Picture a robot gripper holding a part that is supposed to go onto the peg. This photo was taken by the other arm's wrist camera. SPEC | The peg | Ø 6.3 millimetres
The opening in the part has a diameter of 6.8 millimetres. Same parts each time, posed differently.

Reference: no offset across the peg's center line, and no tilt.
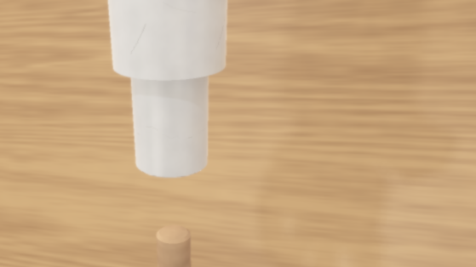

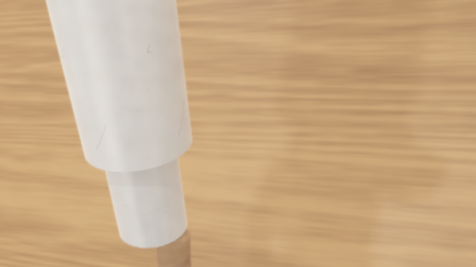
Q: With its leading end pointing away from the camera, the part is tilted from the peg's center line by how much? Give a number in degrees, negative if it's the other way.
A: +5

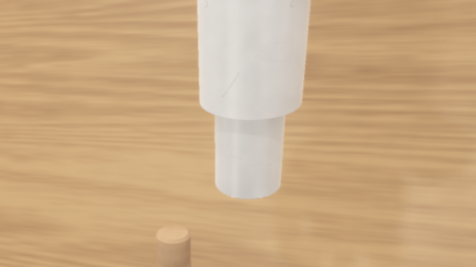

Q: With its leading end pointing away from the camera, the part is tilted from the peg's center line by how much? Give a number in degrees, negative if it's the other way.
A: +4

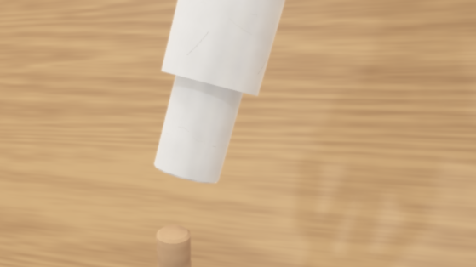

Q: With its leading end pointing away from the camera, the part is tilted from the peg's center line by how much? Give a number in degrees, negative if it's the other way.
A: -14

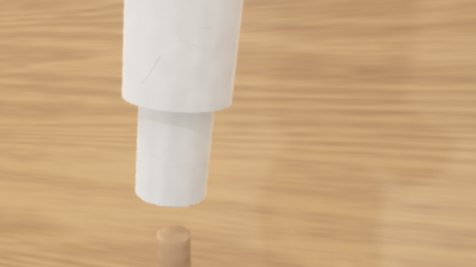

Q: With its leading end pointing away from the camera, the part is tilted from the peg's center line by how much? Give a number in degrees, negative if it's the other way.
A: -4

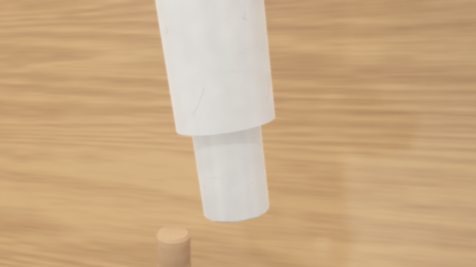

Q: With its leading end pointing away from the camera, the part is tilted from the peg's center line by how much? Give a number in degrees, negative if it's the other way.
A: -9
